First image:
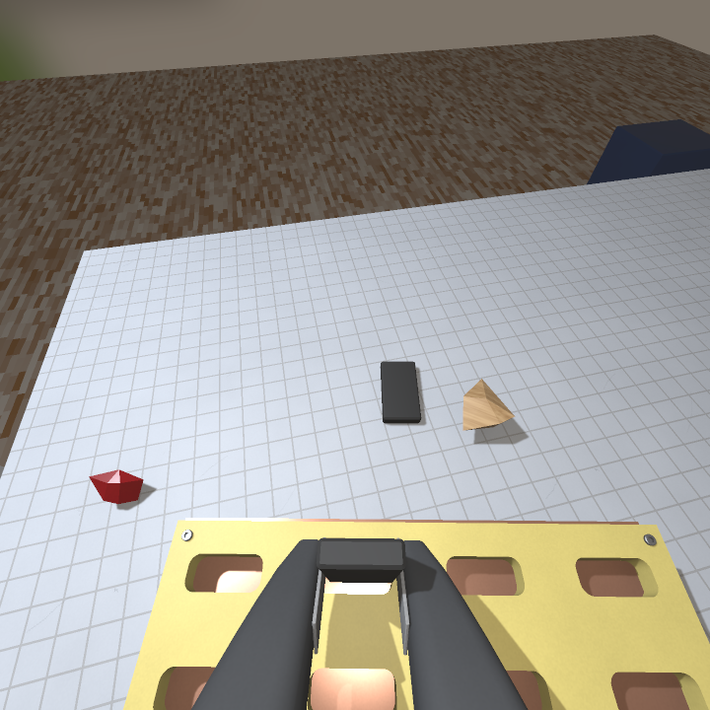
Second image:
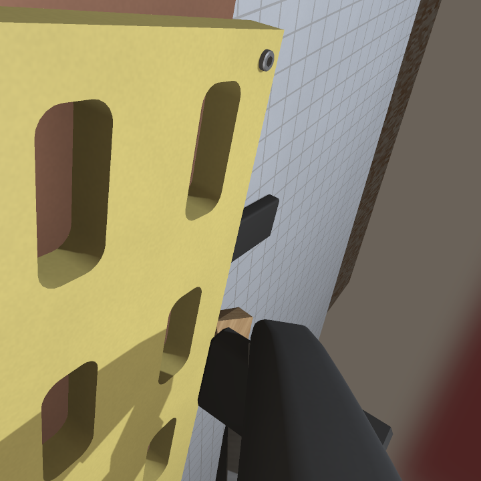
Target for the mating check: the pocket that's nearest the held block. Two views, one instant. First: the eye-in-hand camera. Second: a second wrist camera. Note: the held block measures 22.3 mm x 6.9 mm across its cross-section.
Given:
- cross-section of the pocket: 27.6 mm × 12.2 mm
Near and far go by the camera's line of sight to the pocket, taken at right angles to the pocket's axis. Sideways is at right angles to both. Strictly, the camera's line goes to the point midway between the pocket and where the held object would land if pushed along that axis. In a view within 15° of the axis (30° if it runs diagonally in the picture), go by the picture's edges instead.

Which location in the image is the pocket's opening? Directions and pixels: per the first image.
(354, 574)
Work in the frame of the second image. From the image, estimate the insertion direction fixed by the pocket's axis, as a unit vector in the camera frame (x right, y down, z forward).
[-0.82, -0.42, 0.39]
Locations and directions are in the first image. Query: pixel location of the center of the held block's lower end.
(361, 571)
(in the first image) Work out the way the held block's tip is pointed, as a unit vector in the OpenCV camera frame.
[0.00, 0.59, 0.81]
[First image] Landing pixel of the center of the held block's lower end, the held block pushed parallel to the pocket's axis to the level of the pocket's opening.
(361, 573)
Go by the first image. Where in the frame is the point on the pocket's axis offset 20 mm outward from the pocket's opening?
(353, 567)
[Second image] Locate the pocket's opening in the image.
(179, 337)
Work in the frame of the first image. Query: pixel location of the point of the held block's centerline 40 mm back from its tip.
(361, 553)
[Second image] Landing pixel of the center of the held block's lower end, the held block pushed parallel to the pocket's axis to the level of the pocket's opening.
(178, 344)
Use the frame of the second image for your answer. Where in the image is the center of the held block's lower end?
(210, 365)
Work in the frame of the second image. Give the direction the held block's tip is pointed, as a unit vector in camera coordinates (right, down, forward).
[-0.82, -0.42, 0.39]
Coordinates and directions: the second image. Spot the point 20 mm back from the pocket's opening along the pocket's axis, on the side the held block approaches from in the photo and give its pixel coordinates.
(247, 381)
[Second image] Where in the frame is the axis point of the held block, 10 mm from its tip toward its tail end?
(244, 388)
